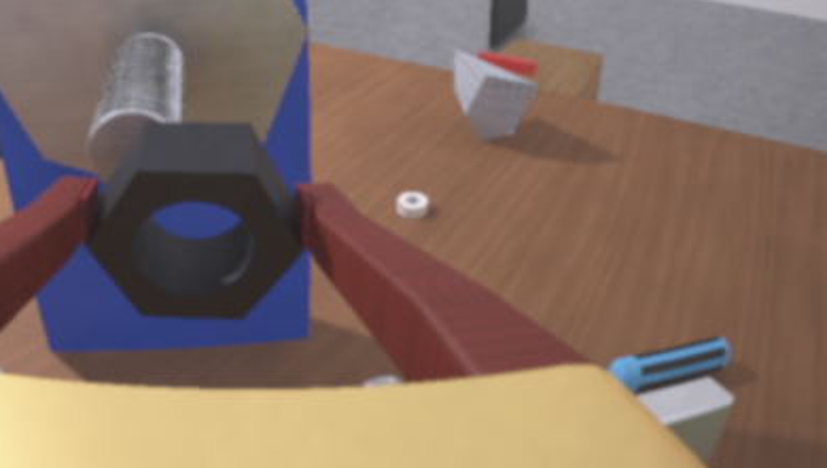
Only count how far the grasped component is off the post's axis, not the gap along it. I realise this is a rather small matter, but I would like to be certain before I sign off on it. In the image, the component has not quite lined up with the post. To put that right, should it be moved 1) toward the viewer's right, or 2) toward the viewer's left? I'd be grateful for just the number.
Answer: 2
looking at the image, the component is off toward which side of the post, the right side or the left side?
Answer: the right side
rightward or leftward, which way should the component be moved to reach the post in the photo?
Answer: leftward
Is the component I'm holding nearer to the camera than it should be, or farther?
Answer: It's farther than it should be.
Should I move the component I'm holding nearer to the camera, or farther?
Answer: I should move it nearer.
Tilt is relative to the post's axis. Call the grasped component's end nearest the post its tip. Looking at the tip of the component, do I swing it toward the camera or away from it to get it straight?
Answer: Away
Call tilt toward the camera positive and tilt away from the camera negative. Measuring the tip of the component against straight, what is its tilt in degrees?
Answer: +3°
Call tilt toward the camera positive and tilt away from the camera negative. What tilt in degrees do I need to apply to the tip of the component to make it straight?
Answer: -3°
